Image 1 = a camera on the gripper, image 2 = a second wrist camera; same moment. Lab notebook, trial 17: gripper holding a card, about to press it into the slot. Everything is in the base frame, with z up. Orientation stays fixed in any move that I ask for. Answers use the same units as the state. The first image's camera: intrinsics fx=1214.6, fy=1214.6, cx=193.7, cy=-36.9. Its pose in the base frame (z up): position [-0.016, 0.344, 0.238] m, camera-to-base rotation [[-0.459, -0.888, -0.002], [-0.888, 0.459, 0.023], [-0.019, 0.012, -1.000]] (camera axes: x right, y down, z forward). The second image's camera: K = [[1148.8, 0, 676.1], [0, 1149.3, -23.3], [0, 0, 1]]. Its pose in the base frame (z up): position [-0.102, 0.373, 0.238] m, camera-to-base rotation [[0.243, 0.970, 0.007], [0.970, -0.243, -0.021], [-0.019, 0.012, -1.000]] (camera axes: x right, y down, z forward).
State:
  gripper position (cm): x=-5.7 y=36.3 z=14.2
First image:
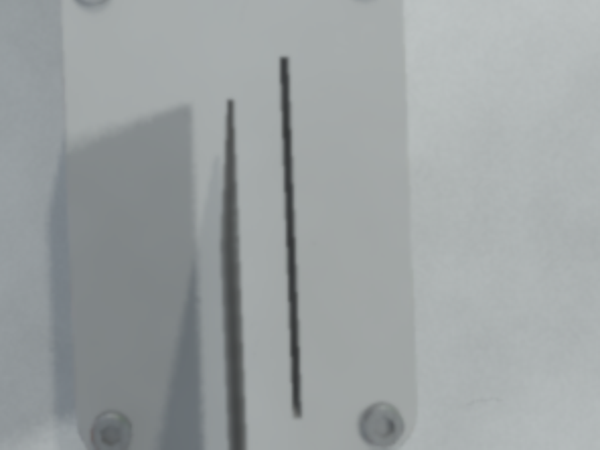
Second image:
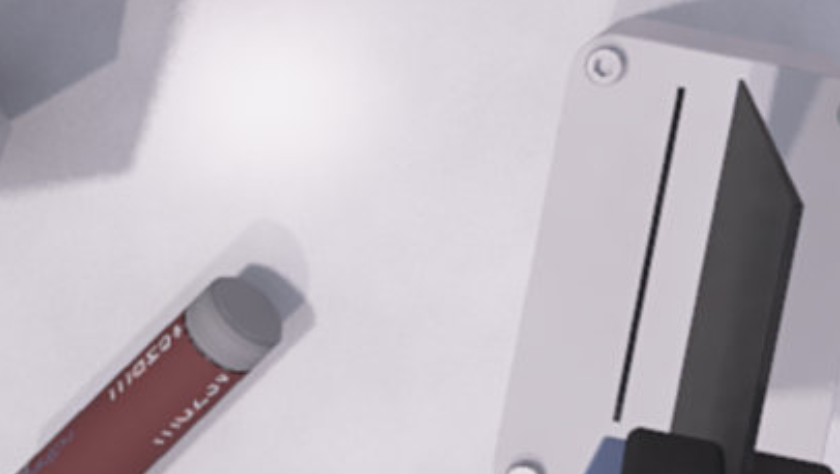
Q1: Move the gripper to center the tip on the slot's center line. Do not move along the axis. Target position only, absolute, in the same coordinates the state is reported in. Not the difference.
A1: x=-5.7 y=35.4 z=14.2

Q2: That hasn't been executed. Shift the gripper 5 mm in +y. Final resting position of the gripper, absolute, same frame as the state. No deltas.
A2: x=-5.7 y=36.8 z=14.2
